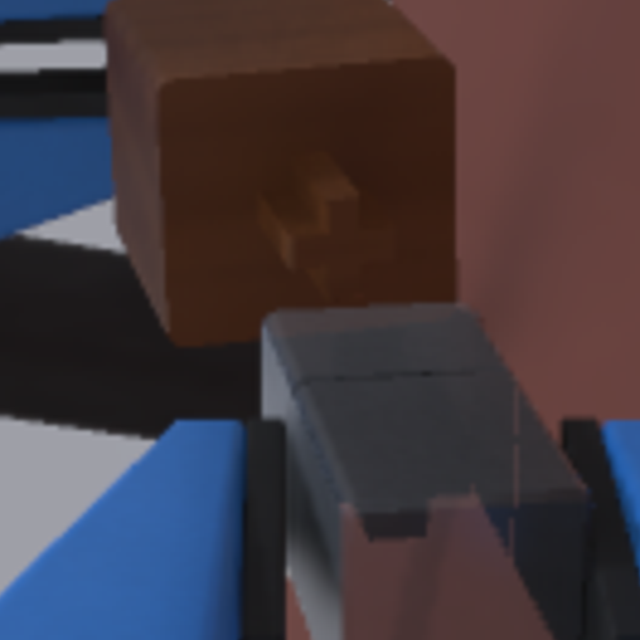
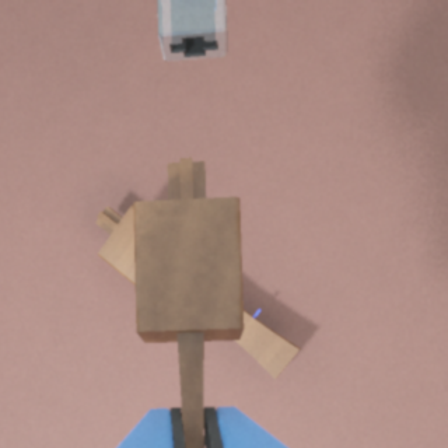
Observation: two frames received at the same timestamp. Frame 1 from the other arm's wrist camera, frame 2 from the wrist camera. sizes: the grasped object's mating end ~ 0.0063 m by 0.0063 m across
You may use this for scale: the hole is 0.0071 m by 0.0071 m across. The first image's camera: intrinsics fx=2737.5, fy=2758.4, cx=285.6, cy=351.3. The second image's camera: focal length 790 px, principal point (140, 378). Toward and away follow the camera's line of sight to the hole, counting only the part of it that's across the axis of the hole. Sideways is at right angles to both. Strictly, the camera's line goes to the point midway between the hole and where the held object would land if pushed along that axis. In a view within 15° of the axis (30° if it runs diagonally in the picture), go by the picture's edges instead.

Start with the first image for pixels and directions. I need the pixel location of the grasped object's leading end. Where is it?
(343, 248)
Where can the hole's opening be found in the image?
(367, 404)
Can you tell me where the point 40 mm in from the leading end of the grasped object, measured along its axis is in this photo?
(212, 66)
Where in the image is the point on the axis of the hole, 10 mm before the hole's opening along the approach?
(334, 335)
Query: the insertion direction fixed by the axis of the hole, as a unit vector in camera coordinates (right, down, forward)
[0.15, 0.36, -0.92]
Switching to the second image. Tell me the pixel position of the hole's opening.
(194, 47)
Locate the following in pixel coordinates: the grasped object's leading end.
(186, 163)
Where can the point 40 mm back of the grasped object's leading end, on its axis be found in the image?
(192, 402)
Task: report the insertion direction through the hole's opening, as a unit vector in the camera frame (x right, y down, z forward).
[-0.03, -1.00, 0.00]
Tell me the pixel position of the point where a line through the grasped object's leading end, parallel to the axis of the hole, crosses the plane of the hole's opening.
(183, 52)
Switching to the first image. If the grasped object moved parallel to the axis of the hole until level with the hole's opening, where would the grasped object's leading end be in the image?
(406, 367)
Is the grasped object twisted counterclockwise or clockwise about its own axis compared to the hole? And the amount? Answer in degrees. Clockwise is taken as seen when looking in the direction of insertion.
Clockwise, 2°
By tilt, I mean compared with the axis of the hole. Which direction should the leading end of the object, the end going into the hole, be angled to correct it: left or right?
left
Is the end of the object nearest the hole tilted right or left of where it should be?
right
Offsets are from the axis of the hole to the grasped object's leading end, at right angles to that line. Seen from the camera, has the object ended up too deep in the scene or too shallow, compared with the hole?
Too shallow
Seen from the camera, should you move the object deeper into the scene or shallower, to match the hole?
Deeper
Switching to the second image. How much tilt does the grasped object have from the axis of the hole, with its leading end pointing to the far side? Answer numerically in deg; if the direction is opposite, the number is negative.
3
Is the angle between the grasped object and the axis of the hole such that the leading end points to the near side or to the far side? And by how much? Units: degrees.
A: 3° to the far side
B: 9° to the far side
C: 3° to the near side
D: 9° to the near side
A
